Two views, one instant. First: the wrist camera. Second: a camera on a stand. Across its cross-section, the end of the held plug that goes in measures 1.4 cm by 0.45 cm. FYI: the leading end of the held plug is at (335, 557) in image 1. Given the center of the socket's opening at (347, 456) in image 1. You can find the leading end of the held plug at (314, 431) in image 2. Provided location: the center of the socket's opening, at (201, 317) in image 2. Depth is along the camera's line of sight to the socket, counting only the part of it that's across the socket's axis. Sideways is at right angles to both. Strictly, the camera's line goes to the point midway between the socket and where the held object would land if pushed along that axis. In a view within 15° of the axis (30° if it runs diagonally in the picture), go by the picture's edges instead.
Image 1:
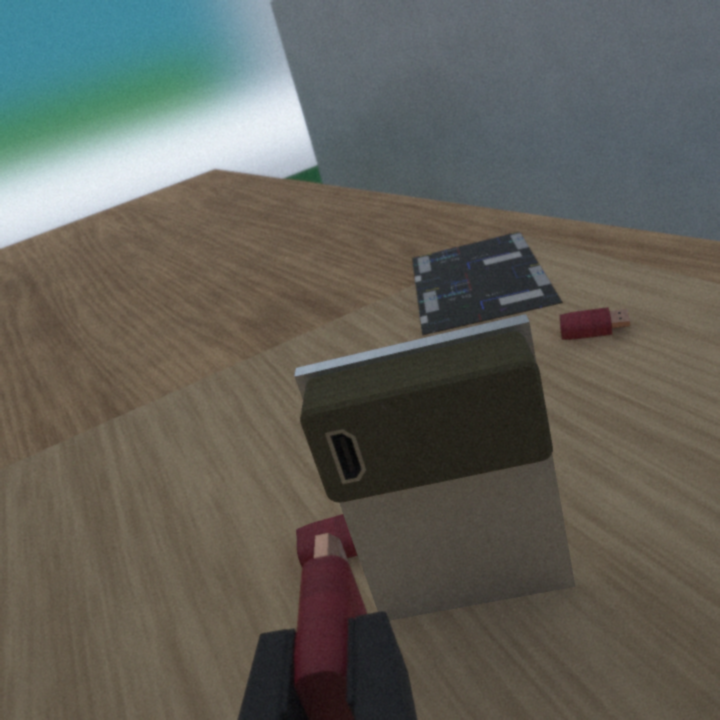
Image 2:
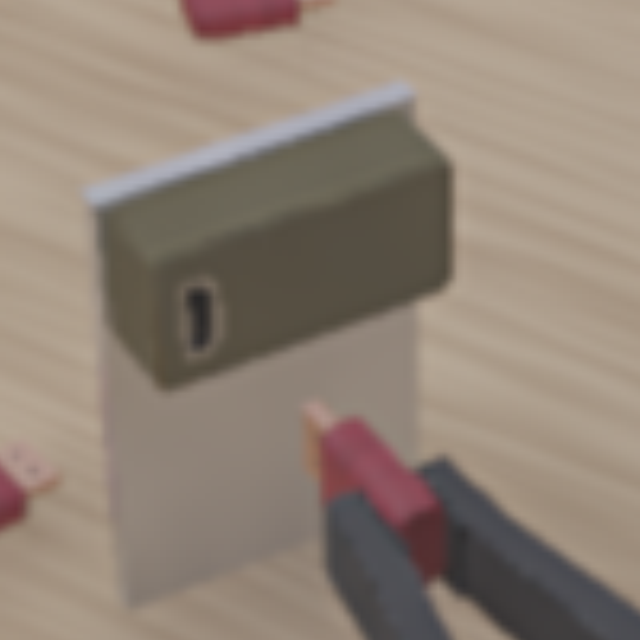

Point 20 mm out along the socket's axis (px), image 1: (344, 505)
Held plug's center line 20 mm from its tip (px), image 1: (333, 636)
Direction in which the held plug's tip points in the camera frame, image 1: [-0.01, -0.47, 0.88]
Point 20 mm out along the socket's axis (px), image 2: (255, 380)
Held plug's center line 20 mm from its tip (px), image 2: (376, 500)
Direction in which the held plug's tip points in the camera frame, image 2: [-0.53, -0.59, 0.61]
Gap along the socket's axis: 41.6 mm
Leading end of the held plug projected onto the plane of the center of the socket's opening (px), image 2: (199, 300)
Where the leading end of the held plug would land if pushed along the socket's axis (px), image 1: (342, 443)

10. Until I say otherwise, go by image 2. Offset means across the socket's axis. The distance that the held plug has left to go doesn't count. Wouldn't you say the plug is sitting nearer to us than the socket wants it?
Yes

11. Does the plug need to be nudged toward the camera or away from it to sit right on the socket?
Away from it

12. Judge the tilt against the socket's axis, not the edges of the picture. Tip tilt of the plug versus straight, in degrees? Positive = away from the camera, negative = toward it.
-2°

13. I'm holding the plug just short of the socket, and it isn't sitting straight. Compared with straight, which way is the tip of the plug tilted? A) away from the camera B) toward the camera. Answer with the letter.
B
